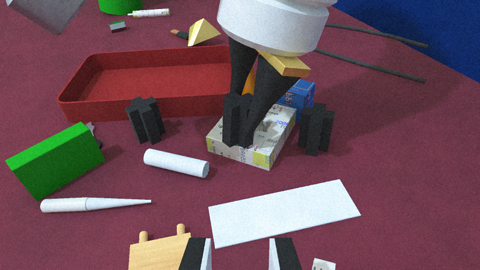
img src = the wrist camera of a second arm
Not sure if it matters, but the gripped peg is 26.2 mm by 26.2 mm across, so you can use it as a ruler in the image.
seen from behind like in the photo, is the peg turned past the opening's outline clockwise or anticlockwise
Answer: clockwise

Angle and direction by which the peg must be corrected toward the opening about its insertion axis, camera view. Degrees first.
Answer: 22° counterclockwise

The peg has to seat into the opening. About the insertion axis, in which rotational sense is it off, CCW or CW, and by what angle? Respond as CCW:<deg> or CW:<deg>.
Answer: CW:22

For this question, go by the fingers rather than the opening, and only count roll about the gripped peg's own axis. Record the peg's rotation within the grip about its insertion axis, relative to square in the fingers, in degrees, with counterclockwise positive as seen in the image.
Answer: +20°

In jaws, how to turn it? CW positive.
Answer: +20°

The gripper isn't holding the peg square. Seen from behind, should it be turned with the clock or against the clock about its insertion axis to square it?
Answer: It should be turned with the clock.

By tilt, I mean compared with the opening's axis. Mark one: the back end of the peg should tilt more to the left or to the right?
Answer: left

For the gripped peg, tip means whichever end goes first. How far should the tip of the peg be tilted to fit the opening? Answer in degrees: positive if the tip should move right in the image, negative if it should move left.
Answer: +6°

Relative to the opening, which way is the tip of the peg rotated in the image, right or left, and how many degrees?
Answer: Left, 6 degrees

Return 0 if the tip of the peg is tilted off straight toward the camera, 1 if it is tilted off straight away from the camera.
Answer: 0

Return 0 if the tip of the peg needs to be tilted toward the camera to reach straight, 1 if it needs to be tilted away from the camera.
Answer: 1

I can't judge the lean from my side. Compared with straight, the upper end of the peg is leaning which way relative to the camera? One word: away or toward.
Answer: away

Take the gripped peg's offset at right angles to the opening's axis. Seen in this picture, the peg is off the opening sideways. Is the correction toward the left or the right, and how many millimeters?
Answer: Toward the right, 14.0 mm

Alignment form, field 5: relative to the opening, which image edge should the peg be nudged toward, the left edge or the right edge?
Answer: Right edge

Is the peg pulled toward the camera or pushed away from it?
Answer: pulled

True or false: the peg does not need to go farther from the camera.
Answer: False
